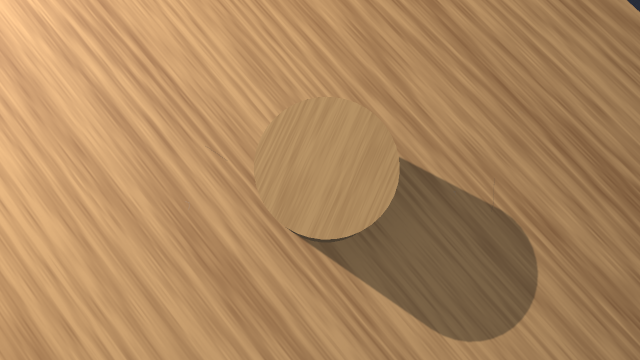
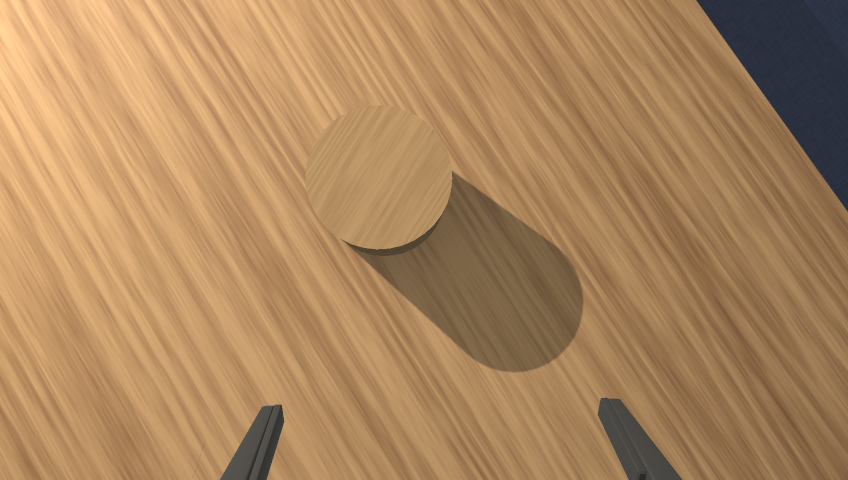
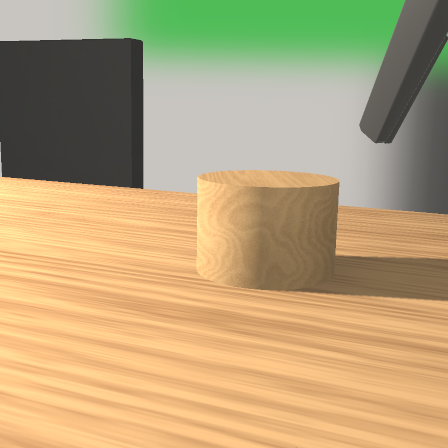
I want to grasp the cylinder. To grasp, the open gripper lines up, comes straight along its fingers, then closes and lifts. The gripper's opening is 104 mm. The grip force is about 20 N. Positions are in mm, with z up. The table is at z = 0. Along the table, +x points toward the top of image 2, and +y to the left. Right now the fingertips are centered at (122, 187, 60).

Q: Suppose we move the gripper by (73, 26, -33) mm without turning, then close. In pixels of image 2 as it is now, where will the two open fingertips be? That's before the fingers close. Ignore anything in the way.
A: (244, 208) and (499, 205)

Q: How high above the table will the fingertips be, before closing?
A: 28 mm

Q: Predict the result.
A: It's held firmly, and lifts cleanly.

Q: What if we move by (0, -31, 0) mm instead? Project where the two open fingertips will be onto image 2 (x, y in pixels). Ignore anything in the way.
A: (378, 411) and (690, 405)

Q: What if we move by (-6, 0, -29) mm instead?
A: (302, 409) and (570, 403)

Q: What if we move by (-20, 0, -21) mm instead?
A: (296, 454) and (578, 447)
